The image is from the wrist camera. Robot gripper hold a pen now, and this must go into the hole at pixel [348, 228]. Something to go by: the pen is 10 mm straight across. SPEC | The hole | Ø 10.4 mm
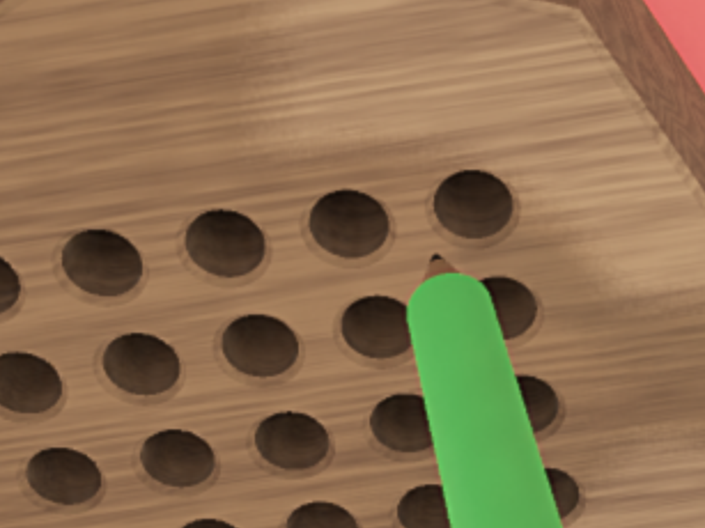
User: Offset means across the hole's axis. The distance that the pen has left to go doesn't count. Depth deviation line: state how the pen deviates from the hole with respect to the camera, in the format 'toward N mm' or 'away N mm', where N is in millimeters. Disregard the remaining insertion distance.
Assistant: toward 3.7 mm
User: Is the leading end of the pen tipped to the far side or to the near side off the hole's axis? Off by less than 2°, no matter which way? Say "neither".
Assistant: far side
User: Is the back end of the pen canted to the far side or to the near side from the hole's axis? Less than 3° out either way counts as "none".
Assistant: near side
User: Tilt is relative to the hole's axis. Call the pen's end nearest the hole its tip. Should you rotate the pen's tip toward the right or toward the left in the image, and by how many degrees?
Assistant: Toward the right, 10°
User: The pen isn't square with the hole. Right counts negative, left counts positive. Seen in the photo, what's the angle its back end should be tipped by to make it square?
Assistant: 10°
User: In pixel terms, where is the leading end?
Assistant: [435, 257]
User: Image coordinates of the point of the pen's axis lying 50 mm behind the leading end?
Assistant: [496, 487]
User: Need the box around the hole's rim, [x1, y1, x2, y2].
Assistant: [308, 193, 388, 262]
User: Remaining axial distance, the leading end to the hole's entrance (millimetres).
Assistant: 9.2 mm
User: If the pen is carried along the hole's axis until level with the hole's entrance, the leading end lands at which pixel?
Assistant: [440, 220]
